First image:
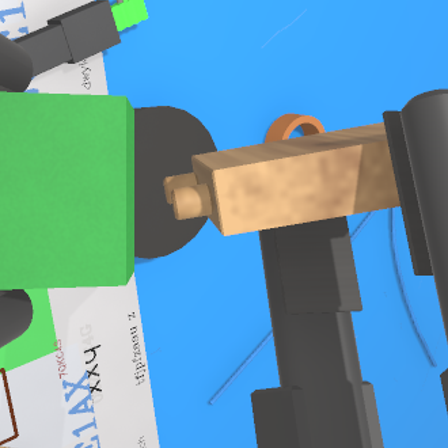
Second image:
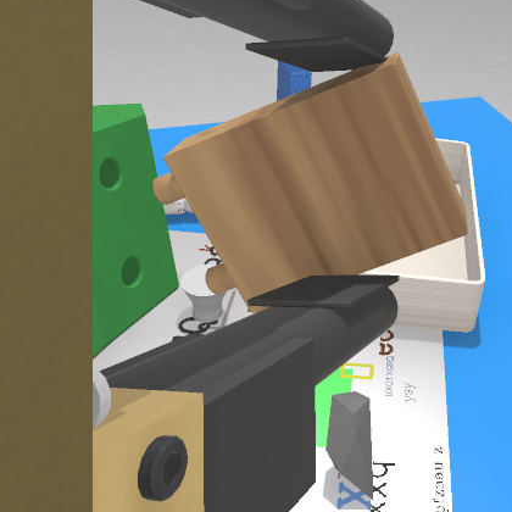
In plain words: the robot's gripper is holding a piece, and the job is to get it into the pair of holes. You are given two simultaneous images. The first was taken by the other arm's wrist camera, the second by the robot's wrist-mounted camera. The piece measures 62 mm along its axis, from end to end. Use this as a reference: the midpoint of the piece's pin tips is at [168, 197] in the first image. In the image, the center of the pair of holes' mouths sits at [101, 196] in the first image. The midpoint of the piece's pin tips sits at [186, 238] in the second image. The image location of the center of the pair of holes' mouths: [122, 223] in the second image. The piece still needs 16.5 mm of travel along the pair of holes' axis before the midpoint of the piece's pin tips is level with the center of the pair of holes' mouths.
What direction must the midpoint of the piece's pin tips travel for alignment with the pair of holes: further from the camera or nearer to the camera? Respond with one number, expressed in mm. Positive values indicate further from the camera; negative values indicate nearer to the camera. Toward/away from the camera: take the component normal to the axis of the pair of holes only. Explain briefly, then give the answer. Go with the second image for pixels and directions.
The second image: tip at [186, 238], pair of holes at [122, 223]
The first image: tip at [168, 197], pair of holes at [101, 196]
Let g be the gap along the axis, d the offset away from the second image's camera, and s the offset downward in the second image
s ≈ 3.3 mm
In the second image it looks 13.6 mm out along the axis: 0.79 g + 0.62 d - 0.01 s = 13.6
In the first image it looks 0.3 mm across the axis (down is positive): -0.93 d + 0.37 s = 0.3
Solving: g = 16.5 mm, d = 1.0 mm
Answer: -1.0
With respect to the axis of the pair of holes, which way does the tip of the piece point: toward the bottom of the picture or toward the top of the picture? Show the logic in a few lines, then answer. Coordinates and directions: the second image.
Tip at [186, 238]
50 mm back along its center line: [383, 161]
If it were straight, that would be at [393, 239]
The difference has a component of 77.7 px toward the top of the picture
At about 4.56 px/mm, that's 77.7 / 4.56 = 17.0 mm
Its rear end leans asin(17.0 / 50) = 20° that way, so its tip points toward the bottom of the picture
Answer: down
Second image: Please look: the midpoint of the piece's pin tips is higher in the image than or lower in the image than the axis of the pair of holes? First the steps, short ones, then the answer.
Tip at [186, 238], pair of holes at [122, 223]
Gap along the axis ≈ 16.5 mm
Pushed straight in, it lands at [124, 237]
Its miss has a component of 13.9 px toward the bottom of the picture
Scale that way ≈ 4.26 px/mm
Offset = 13.9 / 4.26 = 3.3 mm
Answer: lower
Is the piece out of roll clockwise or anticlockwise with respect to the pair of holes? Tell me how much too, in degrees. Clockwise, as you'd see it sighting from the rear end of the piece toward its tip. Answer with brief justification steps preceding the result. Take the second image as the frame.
Across its tip, its midline runs from [153, 180] to [218, 292]
Matched to the pair of holes, that would run from [155, 178] to [216, 295]
So it's rolled about 5° anticlockwise
Answer: anticlockwise, 5°
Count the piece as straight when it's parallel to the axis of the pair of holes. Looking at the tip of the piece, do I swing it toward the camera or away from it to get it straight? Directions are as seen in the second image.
Away
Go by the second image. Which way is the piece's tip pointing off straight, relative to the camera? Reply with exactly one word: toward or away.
toward
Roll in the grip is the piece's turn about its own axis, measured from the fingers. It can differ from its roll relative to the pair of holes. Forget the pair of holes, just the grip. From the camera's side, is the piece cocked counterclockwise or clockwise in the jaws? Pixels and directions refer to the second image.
counterclockwise
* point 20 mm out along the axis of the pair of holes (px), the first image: [189, 196]
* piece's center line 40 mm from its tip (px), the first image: [348, 166]
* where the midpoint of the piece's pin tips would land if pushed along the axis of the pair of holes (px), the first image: [97, 197]
